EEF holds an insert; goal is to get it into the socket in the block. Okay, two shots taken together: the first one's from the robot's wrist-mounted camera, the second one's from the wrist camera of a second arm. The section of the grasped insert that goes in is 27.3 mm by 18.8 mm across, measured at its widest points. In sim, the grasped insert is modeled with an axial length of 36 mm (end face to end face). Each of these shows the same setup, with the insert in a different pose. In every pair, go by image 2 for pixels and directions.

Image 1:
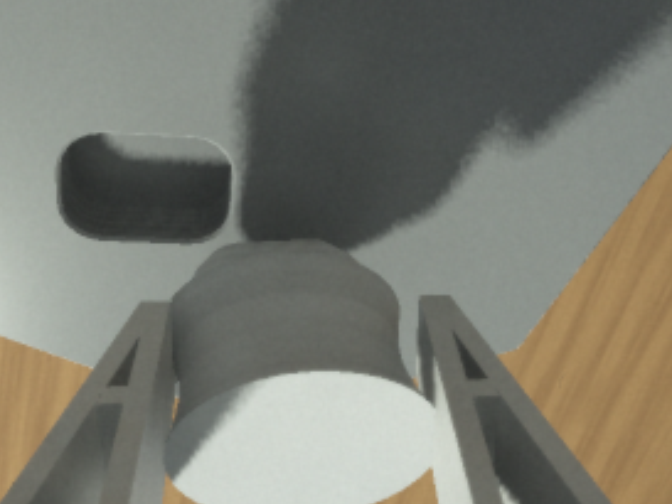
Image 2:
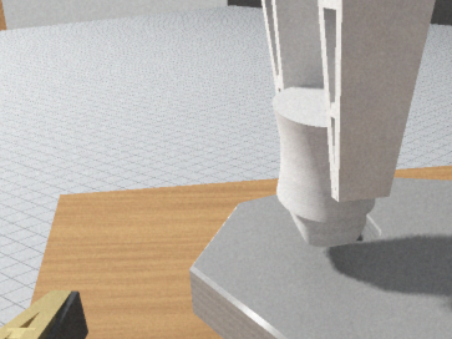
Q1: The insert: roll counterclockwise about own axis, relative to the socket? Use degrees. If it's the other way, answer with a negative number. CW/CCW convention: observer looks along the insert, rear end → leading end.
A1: +3
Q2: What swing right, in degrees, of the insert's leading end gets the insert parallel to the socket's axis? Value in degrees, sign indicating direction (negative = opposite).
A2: -1
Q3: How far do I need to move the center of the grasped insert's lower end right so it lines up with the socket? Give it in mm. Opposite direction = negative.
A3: +5.4
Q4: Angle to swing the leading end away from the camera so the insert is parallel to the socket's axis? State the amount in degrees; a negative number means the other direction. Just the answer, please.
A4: -5
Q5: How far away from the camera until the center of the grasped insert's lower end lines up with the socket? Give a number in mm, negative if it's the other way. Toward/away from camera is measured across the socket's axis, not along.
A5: +23.2
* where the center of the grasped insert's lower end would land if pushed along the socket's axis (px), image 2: [325, 254]

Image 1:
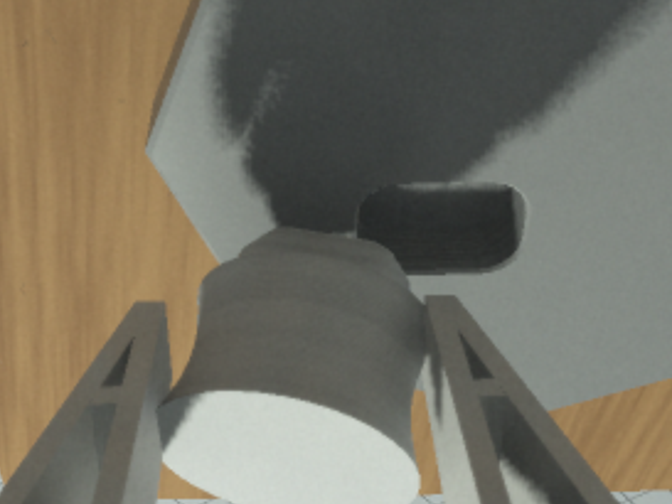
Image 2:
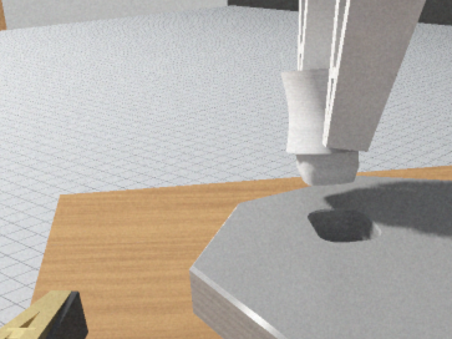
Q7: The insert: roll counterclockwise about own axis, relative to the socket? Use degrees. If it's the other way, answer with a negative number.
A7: -3
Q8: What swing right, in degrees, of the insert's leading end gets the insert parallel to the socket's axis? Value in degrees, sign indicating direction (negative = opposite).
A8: -4
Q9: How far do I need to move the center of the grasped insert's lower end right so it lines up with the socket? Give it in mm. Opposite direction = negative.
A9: +5.3
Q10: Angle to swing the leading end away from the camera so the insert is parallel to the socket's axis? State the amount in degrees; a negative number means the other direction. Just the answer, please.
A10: +12
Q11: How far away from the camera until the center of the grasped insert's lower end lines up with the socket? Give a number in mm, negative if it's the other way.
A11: -18.6
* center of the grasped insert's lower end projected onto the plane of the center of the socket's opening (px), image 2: [327, 203]

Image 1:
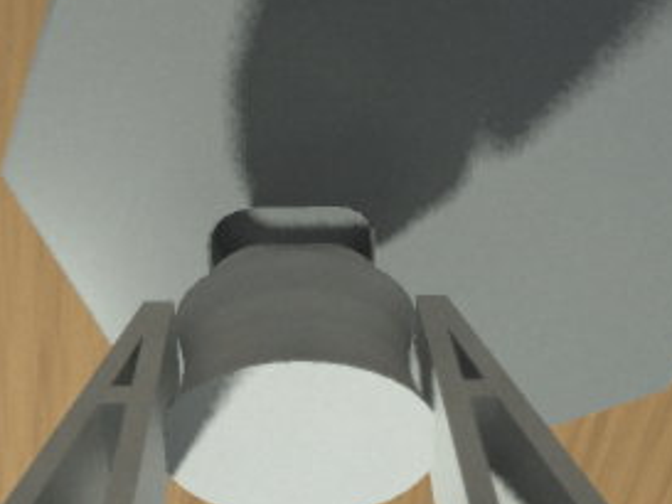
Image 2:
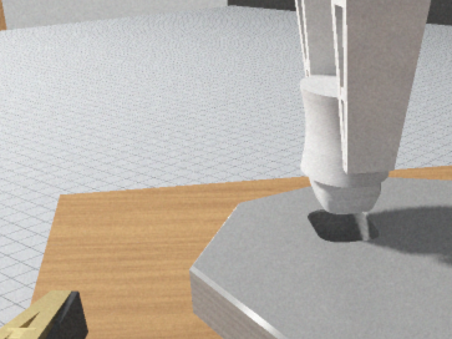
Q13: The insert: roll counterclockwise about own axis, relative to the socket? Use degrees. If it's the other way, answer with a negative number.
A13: 0
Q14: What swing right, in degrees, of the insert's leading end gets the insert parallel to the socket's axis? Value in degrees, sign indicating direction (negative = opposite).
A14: 0
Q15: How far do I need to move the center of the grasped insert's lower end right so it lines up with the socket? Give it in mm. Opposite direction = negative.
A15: 0.0
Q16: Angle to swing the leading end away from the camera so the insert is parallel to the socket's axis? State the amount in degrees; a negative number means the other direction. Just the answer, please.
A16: 0
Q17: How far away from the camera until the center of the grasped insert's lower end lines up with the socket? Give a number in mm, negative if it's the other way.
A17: 0.0
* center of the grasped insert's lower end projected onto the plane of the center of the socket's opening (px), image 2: [343, 224]
